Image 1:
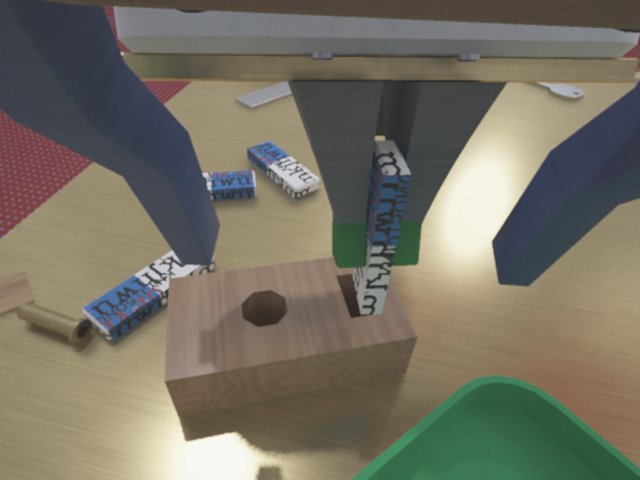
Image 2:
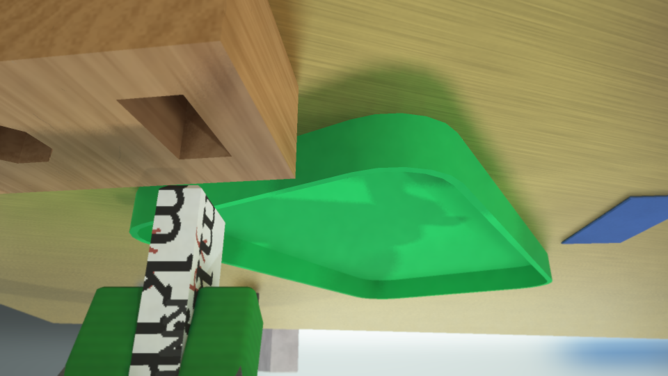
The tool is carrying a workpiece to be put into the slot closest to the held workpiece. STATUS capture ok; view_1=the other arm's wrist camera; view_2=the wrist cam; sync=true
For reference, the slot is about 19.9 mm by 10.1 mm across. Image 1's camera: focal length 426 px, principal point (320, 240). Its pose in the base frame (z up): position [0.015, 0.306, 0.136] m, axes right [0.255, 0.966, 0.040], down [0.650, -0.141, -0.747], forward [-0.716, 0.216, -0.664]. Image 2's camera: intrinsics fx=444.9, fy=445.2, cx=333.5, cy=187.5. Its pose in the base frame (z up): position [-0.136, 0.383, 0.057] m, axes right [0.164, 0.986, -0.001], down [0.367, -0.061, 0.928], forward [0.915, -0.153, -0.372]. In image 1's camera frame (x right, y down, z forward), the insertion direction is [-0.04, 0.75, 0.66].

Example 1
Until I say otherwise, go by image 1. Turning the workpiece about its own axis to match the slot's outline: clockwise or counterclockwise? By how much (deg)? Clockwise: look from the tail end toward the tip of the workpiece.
8 degrees counterclockwise

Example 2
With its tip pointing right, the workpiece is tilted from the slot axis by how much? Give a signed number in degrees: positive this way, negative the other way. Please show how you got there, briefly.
Tip at (366, 296)
50 mm back along its center line: (389, 160)
If it were straight, that would be at (389, 163)
The difference has a component of 0.2 px left
At about 4.08 px/mm, that's 0.2 / 4.08 = 0.0 mm
Its tail end leans asin(0.0 / 50) = 0° that way
Answer: 0

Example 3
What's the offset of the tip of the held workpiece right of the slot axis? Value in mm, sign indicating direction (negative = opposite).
+3.4

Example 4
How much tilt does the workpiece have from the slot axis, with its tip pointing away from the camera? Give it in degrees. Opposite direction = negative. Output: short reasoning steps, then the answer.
If it were straight, the workpiece would be seen about 42° from end-on
It's seen about 43° from end-on
Its tail end leans 43 - 42 = 1° farther from the camera, so its tip points closer to the camera
Answer: -1

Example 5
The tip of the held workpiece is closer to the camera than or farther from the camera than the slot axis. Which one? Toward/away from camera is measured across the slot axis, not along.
closer

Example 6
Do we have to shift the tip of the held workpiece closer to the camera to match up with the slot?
no
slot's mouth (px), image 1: (356, 293)
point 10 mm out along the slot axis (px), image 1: (359, 274)
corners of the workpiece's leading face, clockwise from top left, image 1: (355, 281), (369, 280), (377, 313), (363, 314)
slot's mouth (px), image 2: (180, 131)
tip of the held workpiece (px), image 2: (196, 202)
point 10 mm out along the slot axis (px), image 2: (172, 189)
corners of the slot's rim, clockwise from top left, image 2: (115, 99), (183, 94), (232, 156), (179, 159)
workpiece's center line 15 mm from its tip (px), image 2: (185, 289)
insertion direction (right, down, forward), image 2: [0.00, -0.93, 0.37]
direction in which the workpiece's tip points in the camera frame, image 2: [-0.01, -0.92, 0.40]
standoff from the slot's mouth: 8.8 mm
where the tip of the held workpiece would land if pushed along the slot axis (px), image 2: (201, 156)
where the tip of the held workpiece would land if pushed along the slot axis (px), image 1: (363, 314)

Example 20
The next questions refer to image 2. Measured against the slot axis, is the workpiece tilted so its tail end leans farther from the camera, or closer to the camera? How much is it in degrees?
2 degrees closer

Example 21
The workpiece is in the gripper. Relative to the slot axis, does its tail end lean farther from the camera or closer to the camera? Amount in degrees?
2 degrees closer
